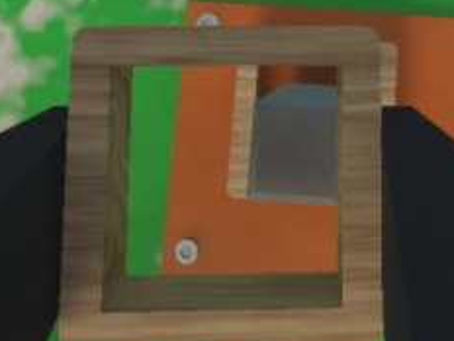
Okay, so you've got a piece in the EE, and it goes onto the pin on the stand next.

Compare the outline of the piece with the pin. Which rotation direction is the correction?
Clockwise

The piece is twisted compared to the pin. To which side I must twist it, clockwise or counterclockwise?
Clockwise

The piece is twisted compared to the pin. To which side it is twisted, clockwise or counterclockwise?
Counterclockwise

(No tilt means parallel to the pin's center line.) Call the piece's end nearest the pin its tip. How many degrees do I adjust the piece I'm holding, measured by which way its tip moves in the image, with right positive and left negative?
3.8°

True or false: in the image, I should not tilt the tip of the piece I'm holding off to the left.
True

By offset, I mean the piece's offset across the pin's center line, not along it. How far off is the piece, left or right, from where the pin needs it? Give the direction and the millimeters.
6.7 mm left

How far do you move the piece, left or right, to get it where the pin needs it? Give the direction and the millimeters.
6.7 mm right

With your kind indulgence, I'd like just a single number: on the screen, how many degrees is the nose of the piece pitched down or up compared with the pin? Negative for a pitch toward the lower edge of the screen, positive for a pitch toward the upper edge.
+2.4°
